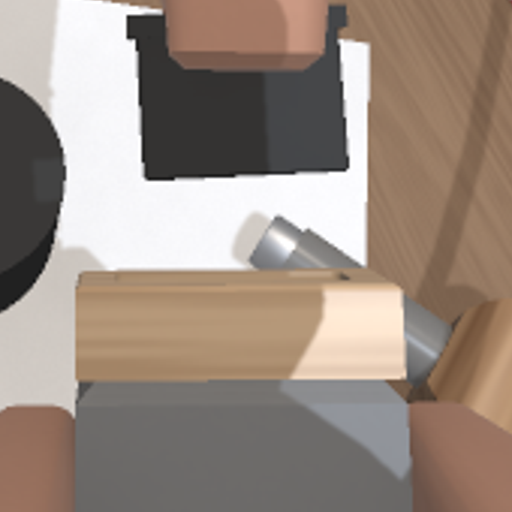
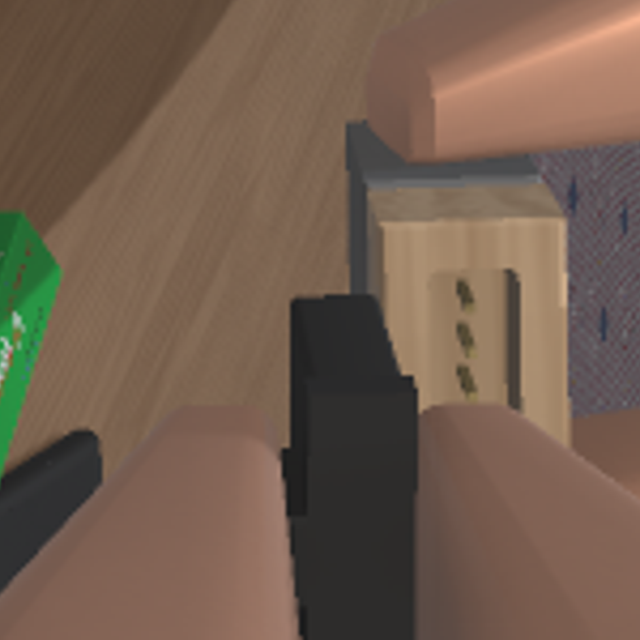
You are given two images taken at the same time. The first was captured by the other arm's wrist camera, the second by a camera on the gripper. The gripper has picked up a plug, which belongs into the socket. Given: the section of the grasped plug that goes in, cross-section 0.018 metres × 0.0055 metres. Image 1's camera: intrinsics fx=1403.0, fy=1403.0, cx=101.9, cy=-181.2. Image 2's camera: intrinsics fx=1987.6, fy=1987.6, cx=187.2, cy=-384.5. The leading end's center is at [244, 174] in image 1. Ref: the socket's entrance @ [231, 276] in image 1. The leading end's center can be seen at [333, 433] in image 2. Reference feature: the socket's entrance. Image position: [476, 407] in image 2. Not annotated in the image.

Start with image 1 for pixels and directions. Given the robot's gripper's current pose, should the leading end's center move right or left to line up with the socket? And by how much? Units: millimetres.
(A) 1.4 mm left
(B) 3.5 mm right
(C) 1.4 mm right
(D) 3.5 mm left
A

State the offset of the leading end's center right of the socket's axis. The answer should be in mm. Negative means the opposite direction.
1.4

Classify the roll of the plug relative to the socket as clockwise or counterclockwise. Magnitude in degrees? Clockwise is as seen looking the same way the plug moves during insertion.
Clockwise, 1 degree

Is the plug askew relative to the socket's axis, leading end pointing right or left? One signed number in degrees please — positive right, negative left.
2

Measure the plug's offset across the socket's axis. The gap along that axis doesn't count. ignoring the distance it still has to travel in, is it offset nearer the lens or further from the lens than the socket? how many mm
further from the lens, 10.2 mm

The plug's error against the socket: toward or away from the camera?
Away

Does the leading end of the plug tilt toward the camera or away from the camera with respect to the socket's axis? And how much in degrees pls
Away, 1 degree
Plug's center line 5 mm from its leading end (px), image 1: [240, 117]
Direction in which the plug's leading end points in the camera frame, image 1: [0.05, 0.98, -0.19]
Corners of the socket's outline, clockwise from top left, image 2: [427, 270], [519, 267], [524, 542], [433, 545]
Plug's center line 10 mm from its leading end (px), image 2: [352, 521]
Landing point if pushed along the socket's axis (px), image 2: [322, 379]
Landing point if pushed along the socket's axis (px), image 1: [247, 264]
